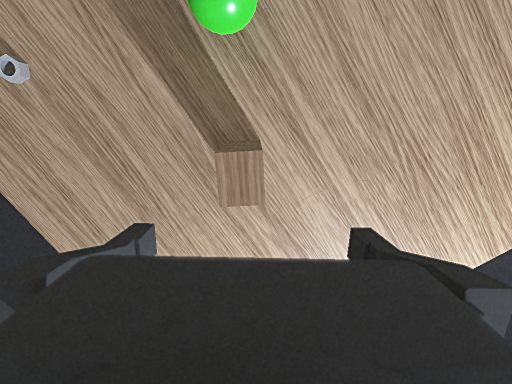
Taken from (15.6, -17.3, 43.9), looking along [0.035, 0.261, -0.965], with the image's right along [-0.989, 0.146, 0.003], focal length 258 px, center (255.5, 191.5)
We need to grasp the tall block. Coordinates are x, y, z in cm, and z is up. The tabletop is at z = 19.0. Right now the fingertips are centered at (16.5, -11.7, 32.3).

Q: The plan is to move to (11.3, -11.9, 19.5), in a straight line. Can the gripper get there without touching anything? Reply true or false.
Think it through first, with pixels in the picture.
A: Path of the gripper's tip: (252, 240) to (307, 172)
Height above the table: 13.3 cm to 0.5 cm
After 6.9 cm, a finger hits the tall block at (223, 184).
Answer: false

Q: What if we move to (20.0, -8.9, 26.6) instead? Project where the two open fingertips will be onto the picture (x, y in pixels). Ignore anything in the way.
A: (147, 245) and (276, 248)

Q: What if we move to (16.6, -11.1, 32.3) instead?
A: (158, 251) and (347, 254)

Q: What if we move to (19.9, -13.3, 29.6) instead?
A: (109, 202) and (273, 205)

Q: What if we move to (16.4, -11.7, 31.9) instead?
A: (160, 234) and (347, 238)

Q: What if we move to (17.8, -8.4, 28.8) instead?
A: (169, 263) and (313, 266)

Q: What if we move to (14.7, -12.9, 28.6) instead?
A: (203, 191) and (356, 194)

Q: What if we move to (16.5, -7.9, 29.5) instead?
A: (187, 273) and (336, 276)

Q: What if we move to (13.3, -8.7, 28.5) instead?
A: (235, 249) and (379, 252)
